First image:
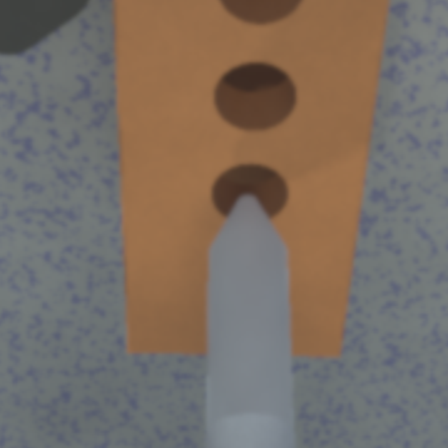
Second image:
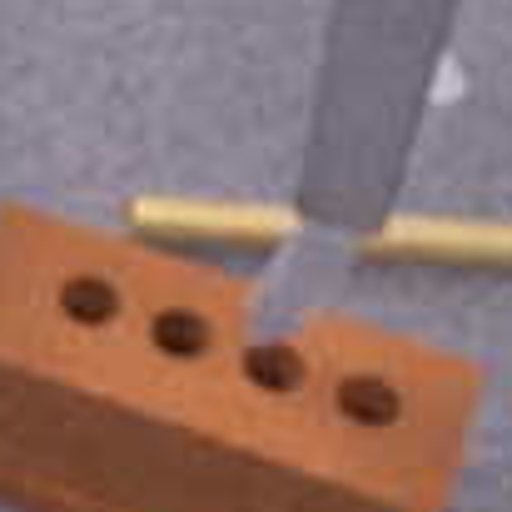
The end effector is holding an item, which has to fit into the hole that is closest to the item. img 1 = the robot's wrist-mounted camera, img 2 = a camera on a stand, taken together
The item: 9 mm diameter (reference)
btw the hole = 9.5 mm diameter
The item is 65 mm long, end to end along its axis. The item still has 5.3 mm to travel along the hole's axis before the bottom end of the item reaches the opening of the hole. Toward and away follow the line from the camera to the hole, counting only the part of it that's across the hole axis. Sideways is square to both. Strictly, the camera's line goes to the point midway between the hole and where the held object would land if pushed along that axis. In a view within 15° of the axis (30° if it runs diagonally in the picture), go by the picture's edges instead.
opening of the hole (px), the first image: (249, 194)
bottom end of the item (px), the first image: (247, 201)
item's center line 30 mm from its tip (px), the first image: (250, 418)
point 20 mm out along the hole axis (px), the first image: (252, 310)
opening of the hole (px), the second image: (273, 366)
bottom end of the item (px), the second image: (259, 340)
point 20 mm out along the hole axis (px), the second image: (304, 286)
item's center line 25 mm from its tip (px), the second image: (320, 245)
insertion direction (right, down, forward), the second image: [-0.03, 0.64, 0.77]
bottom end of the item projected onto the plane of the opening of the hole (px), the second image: (251, 361)
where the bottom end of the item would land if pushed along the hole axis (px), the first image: (247, 173)
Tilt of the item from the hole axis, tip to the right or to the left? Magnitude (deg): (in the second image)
left, 8 degrees
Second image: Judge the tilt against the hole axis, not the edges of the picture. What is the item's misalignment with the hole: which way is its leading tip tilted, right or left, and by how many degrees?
Left, 8 degrees
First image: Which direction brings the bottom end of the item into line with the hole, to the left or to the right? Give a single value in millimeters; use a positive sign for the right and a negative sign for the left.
+0.3
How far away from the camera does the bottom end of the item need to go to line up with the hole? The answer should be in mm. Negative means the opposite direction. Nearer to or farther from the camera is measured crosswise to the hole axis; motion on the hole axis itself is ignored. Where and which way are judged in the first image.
+3.3
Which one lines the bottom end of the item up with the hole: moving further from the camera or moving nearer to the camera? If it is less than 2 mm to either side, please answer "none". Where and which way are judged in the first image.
further
